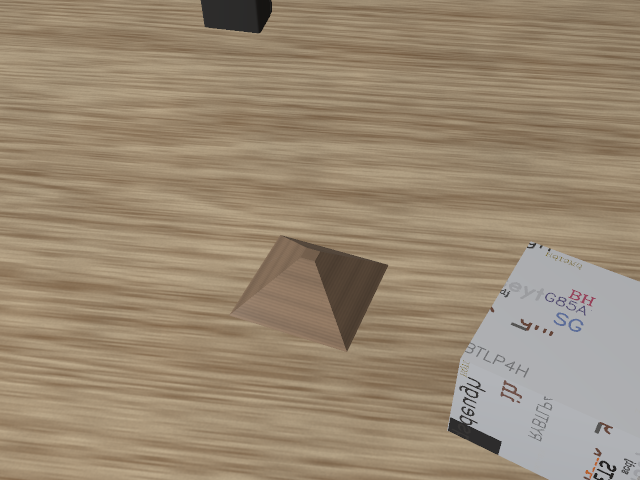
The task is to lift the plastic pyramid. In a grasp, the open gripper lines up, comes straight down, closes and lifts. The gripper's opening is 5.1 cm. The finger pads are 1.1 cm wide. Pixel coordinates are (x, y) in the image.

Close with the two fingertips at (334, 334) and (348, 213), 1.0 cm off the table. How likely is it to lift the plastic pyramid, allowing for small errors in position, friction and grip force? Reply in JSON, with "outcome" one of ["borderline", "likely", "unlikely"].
{"outcome": "unlikely"}
